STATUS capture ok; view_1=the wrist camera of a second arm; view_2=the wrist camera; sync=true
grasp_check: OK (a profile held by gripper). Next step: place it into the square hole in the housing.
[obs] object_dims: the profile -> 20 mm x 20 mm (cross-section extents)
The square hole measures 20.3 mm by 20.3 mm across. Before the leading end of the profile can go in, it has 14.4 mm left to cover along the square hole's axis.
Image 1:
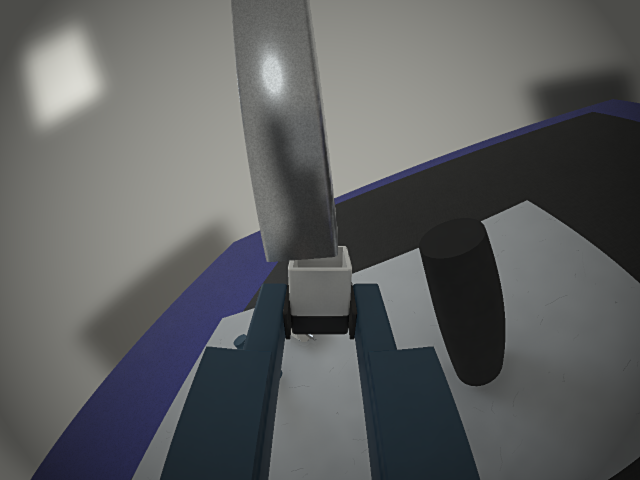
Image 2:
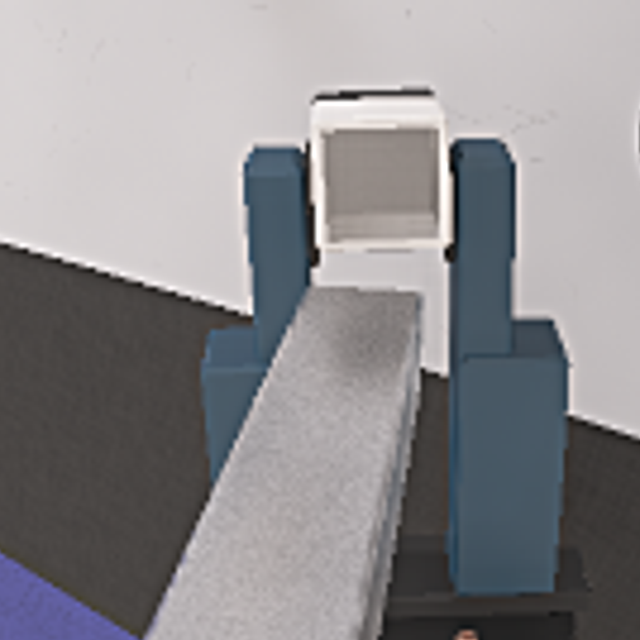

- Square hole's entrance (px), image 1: [319, 256]
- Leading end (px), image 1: [305, 245]
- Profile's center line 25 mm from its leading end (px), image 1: [293, 162]
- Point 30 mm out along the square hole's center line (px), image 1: [319, 182]
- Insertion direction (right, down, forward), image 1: [0.00, 0.94, 0.35]
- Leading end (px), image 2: [363, 343]
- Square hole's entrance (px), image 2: [381, 185]
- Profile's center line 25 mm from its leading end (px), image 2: [346, 399]
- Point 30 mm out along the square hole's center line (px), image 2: [388, 229]
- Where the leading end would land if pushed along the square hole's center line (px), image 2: [361, 316]
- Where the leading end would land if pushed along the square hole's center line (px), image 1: [306, 286]

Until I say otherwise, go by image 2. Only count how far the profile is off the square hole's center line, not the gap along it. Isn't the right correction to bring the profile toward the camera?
Yes

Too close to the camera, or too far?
Too far.

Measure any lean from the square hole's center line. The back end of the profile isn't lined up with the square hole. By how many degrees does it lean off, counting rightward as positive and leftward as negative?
-7°

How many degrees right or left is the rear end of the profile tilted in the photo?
7° left.

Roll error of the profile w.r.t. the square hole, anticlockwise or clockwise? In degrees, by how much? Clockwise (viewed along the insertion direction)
4° clockwise

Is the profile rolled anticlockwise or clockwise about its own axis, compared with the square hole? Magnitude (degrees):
4° clockwise

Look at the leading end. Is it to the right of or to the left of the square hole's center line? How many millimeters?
5.9 mm left
